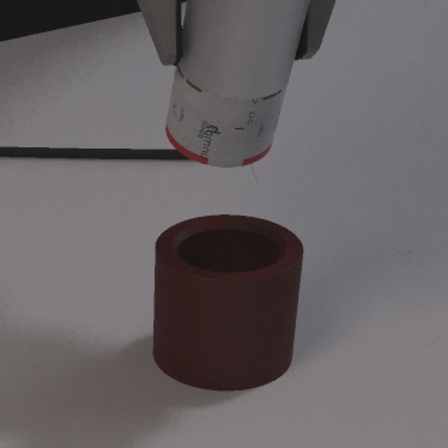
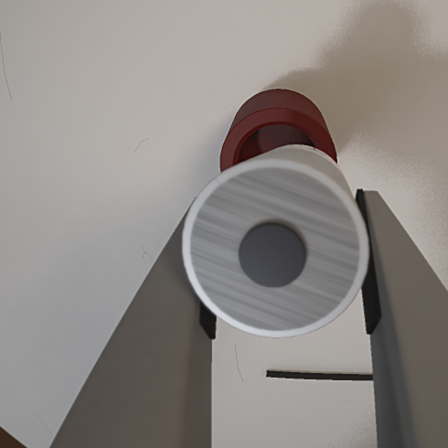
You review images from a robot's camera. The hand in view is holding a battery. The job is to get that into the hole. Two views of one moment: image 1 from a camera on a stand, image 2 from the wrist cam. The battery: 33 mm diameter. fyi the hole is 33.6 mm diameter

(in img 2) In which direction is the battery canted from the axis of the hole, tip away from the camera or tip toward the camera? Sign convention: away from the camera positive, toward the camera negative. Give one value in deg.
16

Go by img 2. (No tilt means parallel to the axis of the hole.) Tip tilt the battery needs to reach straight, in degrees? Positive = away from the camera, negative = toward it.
-16°

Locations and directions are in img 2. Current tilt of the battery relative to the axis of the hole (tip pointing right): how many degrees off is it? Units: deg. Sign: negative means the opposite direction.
5

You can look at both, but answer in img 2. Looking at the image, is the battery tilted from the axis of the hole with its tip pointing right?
yes

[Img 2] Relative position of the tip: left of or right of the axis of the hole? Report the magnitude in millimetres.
6.0 mm right

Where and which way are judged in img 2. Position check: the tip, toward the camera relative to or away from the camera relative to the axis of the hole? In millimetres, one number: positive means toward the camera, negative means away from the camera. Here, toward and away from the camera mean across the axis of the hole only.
4.6

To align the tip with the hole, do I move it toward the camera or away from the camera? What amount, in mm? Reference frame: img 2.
4.6 mm away
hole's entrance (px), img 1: [228, 245]
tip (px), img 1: [218, 133]
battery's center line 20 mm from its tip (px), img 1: [231, 77]
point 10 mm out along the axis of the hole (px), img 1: [230, 217]
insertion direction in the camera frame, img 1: [0.04, 0.80, 0.60]
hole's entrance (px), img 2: [278, 165]
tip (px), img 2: [296, 196]
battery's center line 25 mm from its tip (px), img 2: [290, 212]
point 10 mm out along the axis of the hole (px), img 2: [278, 174]
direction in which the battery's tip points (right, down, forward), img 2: [0.09, -0.12, 0.99]
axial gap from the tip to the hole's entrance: 40.4 mm
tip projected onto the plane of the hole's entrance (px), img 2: [292, 154]
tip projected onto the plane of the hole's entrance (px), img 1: [212, 253]

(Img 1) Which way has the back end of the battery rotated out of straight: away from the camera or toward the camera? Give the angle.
Toward the camera, 15°

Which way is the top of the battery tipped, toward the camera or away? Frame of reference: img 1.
toward
